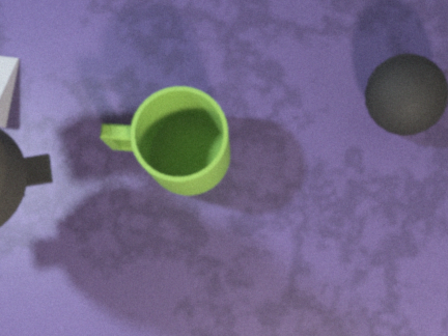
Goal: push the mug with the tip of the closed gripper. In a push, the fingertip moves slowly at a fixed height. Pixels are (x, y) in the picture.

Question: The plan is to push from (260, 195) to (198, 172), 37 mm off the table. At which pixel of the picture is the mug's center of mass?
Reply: (178, 145)

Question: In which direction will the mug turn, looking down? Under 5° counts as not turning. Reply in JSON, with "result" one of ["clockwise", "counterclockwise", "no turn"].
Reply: {"result": "clockwise"}
